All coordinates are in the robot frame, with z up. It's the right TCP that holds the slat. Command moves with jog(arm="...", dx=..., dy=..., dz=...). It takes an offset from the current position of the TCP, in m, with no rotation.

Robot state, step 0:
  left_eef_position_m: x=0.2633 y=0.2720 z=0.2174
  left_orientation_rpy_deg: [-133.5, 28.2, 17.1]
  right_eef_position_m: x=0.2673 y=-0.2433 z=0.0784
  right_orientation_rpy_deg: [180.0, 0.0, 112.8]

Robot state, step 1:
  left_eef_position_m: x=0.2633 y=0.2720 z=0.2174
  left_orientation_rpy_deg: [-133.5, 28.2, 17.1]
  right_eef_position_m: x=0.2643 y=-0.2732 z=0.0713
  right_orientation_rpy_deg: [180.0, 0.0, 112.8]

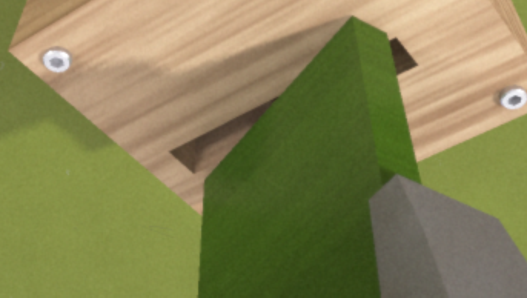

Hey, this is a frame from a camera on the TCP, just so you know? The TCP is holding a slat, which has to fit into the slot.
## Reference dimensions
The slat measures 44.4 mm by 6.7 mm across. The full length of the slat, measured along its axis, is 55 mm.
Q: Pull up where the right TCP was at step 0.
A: x=0.2673 y=-0.2433 z=0.0784
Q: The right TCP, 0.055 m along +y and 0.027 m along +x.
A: jog(arm="right", dx=0.0270, dy=0.0550, dz=0.0000)
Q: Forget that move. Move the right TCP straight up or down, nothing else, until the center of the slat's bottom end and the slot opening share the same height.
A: jog(arm="right", dx=0.0000, dy=0.0000, dz=-0.0001)
